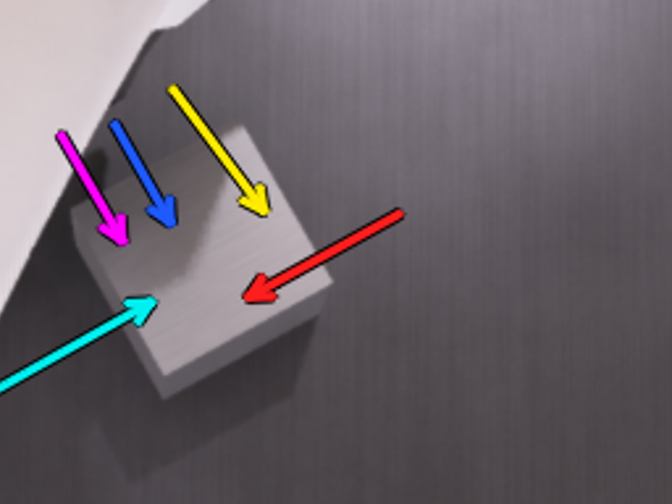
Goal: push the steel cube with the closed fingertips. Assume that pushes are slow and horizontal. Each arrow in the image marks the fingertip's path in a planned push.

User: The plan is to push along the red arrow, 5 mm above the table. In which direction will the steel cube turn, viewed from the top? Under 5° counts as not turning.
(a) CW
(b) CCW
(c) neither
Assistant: a
